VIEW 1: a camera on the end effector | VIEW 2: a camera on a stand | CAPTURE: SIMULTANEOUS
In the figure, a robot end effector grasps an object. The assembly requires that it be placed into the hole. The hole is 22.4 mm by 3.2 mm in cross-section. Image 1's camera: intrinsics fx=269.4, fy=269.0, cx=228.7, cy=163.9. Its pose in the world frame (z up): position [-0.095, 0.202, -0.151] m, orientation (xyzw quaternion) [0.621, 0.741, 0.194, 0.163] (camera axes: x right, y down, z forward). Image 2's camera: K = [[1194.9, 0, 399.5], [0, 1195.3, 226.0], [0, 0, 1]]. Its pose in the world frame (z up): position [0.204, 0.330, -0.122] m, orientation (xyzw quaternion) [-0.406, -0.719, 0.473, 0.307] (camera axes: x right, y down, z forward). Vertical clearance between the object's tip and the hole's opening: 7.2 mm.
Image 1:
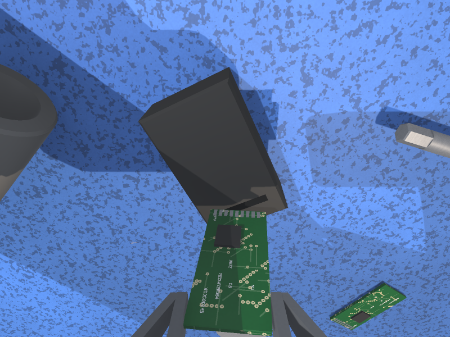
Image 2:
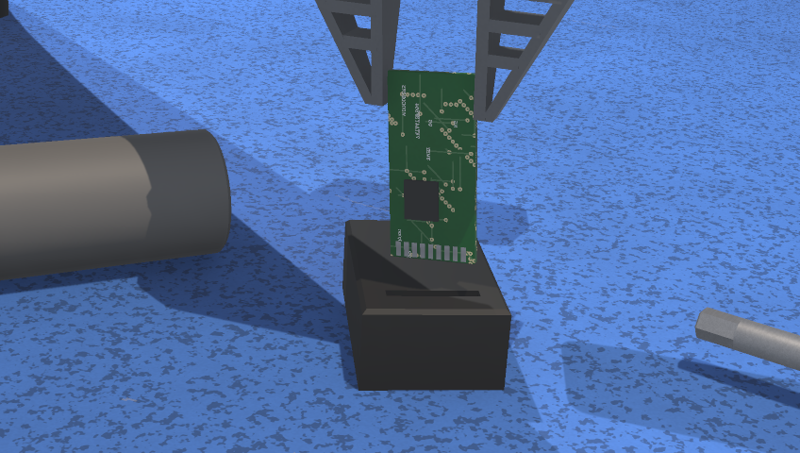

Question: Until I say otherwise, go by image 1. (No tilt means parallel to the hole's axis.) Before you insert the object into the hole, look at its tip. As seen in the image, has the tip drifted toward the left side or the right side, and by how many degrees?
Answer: The right side, 5 degrees
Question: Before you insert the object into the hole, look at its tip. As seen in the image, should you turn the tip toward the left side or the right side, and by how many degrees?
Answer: The left side, 5 degrees
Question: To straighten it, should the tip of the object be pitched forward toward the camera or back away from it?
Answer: The tip should be pitched forward toward the camera.
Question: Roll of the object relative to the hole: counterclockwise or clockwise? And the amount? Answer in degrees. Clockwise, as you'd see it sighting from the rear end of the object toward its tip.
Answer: clockwise, 25°
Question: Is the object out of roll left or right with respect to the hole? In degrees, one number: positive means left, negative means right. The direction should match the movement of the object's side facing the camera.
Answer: -25
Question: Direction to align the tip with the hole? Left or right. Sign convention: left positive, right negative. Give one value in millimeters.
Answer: -1
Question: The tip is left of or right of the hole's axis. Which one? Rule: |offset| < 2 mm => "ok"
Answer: ok
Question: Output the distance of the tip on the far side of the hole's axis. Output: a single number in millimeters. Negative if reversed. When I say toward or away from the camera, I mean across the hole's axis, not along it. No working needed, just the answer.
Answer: -3
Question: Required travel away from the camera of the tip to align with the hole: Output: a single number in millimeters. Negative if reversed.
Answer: +3
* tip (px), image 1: [238, 211]
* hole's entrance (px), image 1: [241, 206]
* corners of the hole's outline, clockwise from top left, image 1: [214, 213], [265, 194], [268, 200], [218, 218]
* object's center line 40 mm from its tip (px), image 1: [228, 311]
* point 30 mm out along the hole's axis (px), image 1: [244, 267]
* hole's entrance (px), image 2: [433, 293]
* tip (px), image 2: [433, 259]
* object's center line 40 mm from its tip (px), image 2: [432, 92]
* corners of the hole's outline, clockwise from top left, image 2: [385, 290], [478, 290], [480, 296], [386, 296]
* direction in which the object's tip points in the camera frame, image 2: [0.01, 0.95, 0.31]
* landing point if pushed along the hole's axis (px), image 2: [431, 287]
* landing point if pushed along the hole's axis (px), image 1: [237, 200]
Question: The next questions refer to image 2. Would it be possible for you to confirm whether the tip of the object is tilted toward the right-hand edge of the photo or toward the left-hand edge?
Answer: It is tilted toward the right-hand edge.
